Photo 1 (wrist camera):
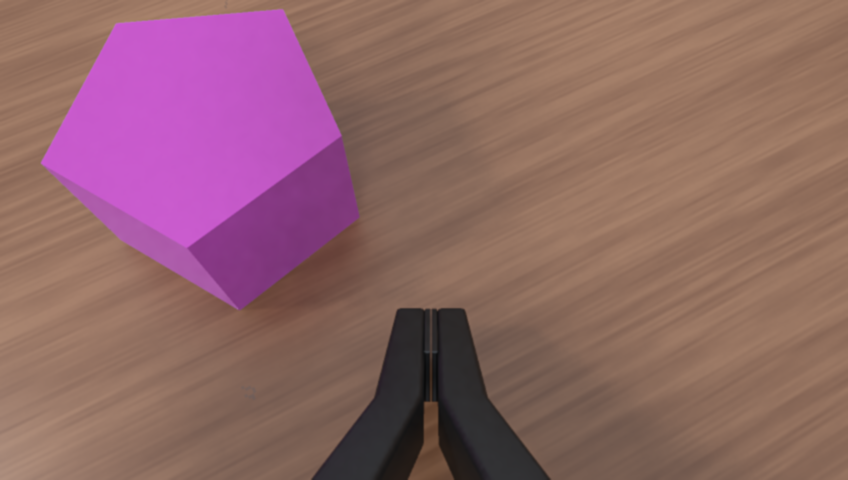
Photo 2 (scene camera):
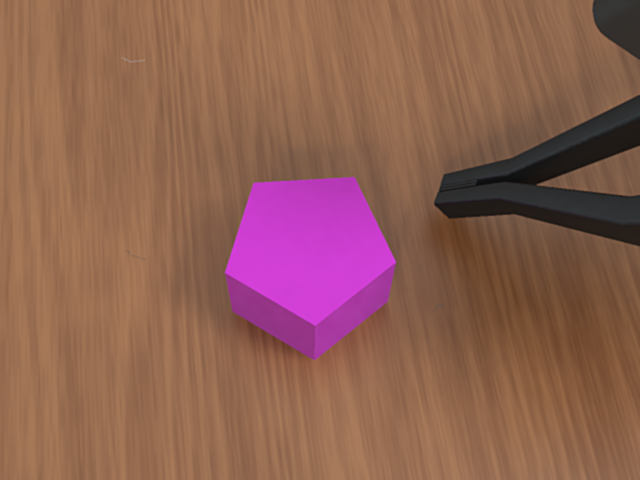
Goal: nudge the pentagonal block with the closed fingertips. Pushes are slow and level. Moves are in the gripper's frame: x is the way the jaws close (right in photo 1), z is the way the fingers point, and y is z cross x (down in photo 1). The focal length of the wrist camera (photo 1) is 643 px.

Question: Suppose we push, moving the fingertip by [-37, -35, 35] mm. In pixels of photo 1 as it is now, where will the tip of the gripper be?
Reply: [266, 118]

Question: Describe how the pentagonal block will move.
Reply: It slides, and turns counterclockwise by about 35° (seen from above).

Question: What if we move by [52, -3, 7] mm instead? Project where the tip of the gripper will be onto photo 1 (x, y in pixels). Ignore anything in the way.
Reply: [687, 304]

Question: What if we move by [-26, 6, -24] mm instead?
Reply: [274, 436]

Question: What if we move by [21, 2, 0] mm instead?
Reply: [536, 339]

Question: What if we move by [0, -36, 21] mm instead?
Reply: [430, 126]
